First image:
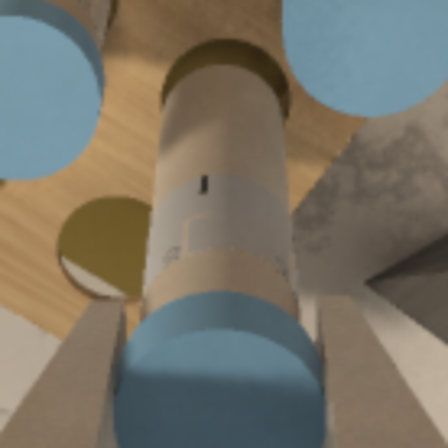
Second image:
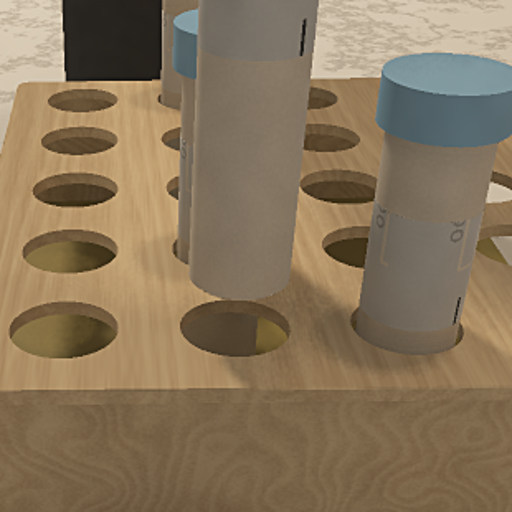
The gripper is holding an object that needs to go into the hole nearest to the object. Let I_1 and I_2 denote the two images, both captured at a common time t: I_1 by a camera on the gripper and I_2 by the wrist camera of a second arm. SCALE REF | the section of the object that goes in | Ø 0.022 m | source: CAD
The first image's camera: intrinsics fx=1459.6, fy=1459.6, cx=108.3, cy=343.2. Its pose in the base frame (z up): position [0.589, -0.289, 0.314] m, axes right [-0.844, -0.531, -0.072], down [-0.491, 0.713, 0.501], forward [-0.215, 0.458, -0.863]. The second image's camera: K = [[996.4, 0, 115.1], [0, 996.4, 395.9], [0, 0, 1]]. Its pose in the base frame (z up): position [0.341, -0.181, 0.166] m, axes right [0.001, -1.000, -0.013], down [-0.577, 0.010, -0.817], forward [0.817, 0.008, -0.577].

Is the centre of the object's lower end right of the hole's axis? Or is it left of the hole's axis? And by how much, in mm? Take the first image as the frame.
left, 0.7 mm

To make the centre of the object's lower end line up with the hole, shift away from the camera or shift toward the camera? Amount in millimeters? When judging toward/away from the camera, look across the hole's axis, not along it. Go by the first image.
away, 0.8 mm
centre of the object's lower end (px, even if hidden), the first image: [221, 120]
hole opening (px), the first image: [225, 101]
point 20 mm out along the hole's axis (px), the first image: [224, 141]
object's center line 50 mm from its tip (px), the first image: [220, 239]
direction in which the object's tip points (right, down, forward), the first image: [0.07, -0.50, 0.86]
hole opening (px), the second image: [234, 326]
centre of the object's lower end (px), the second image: [238, 278]
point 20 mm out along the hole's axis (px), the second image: [240, 246]
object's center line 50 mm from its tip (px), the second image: [255, 46]
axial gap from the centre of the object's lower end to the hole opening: 11.8 mm
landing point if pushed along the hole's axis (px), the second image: [235, 324]
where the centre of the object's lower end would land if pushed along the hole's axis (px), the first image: [221, 97]
